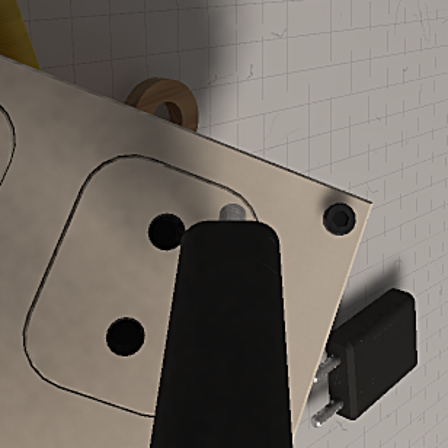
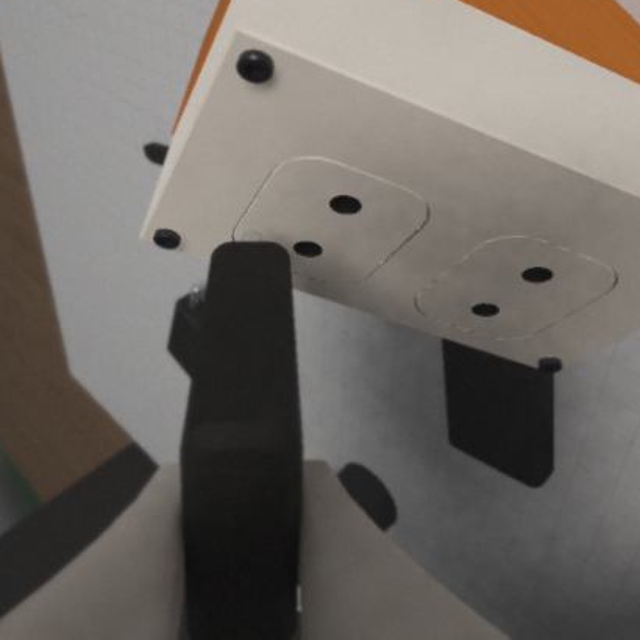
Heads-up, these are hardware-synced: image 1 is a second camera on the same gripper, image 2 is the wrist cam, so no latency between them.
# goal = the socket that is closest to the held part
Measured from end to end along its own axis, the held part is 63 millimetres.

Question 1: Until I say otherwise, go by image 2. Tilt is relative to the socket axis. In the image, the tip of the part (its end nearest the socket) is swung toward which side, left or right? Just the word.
left

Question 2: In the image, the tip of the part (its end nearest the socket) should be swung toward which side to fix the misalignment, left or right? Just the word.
right

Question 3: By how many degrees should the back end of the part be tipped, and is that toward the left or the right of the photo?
6°, toward the left.

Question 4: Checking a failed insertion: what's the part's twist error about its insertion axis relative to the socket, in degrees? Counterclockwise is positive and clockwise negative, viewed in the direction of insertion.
23°

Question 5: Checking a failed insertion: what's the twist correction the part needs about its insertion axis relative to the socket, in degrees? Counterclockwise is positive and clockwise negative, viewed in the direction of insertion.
-23°

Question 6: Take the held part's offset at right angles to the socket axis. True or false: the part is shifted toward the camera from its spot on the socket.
False

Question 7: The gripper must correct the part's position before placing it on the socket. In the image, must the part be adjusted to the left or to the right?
To the right

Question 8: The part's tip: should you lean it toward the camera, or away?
toward

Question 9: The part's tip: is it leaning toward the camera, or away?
away
